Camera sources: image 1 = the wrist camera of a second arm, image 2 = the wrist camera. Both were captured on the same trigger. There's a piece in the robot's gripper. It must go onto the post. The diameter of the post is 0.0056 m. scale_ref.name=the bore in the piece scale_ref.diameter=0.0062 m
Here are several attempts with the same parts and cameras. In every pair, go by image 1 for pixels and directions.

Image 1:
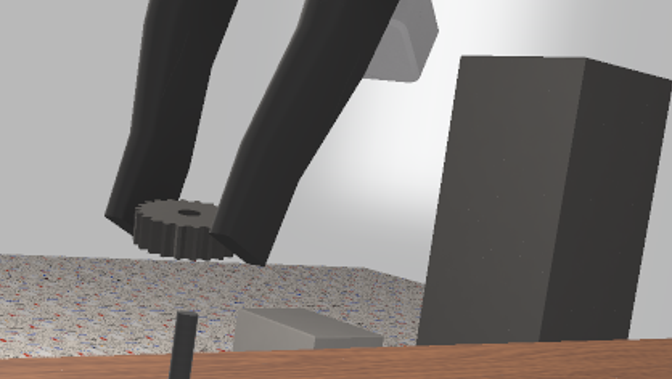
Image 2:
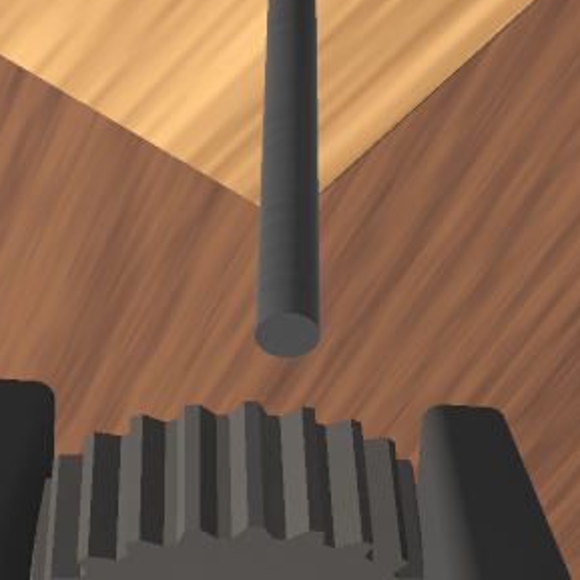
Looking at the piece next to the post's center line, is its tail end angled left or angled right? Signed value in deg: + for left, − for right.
1.8

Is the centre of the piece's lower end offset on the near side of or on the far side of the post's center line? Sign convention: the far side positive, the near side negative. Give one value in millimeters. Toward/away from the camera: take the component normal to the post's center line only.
3.7

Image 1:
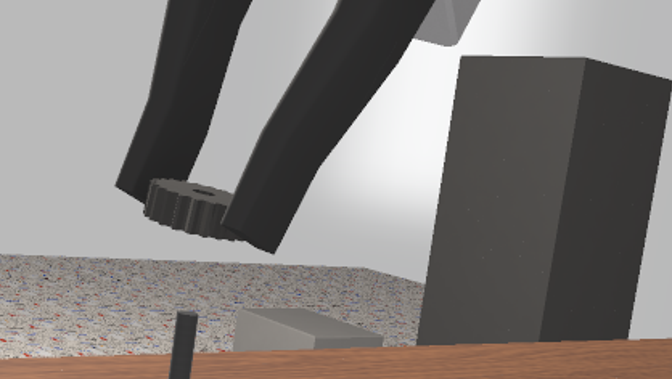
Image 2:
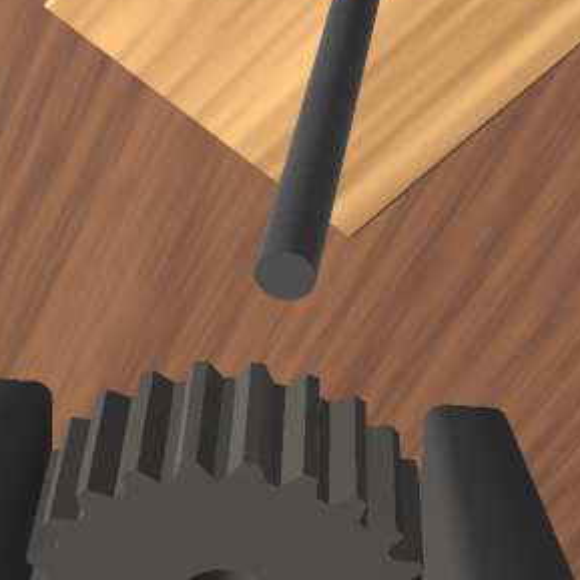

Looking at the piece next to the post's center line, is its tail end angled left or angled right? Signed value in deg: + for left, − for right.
-5.9

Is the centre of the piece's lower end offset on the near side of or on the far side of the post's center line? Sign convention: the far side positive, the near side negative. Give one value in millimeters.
-1.2

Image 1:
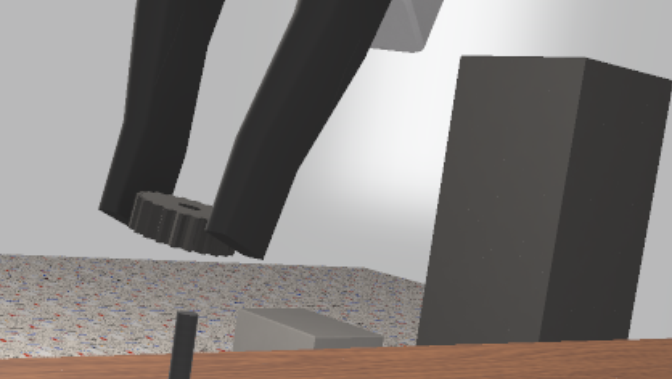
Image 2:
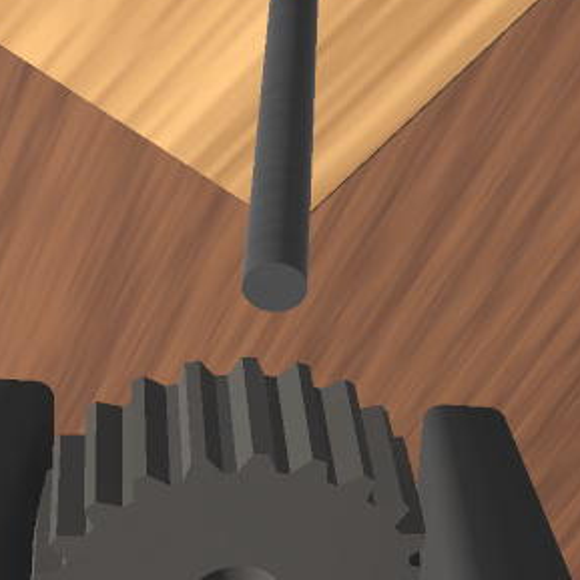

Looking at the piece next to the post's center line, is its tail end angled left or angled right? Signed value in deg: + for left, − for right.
-7.8

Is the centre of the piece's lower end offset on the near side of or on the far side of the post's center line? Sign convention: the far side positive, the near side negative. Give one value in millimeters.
-1.2

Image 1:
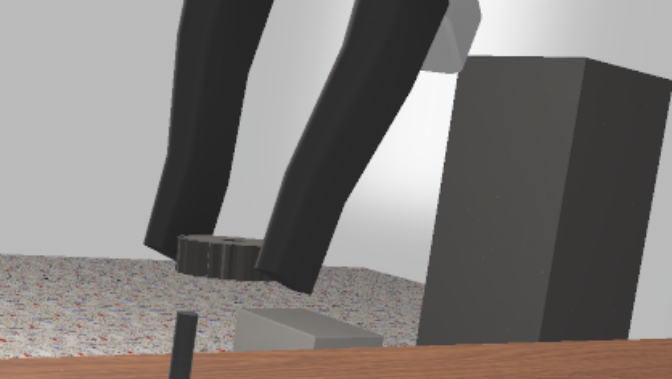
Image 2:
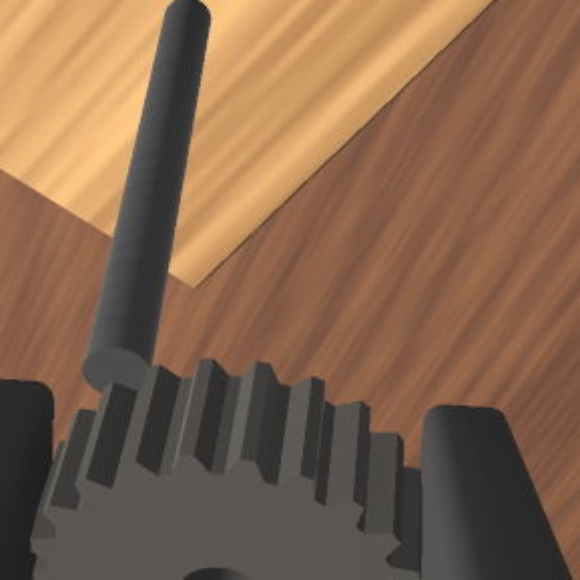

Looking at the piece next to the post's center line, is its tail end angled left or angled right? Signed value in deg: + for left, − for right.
3.3

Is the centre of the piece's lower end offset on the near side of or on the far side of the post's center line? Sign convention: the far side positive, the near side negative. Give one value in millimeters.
-5.4

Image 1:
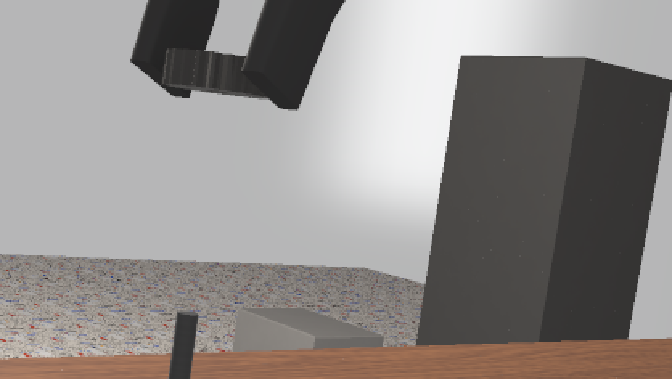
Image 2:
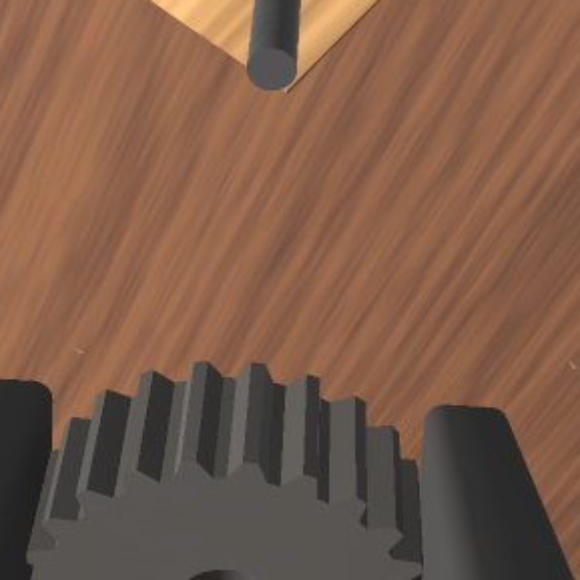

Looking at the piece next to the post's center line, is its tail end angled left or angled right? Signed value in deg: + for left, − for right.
0.0

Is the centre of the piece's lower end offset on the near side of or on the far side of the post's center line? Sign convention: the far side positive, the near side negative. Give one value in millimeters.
0.0

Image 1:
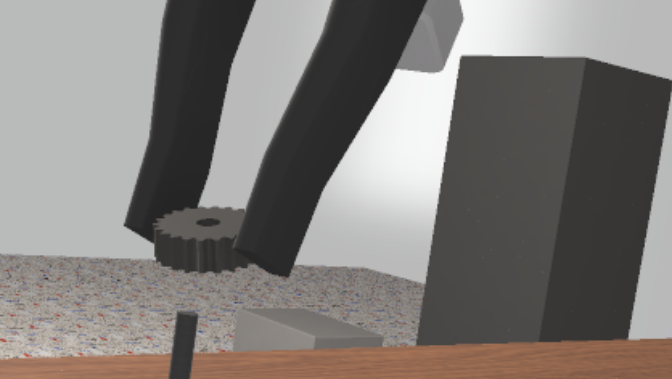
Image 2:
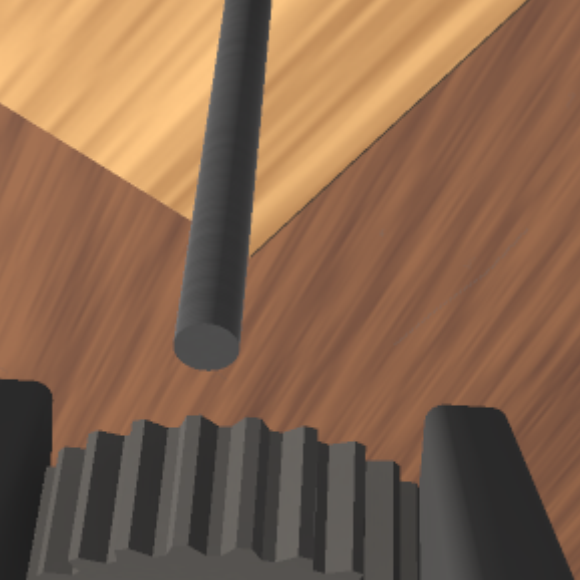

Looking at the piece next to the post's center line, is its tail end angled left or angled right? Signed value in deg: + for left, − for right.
8.9

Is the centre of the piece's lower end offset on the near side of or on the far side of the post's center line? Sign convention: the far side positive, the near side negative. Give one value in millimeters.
-0.9
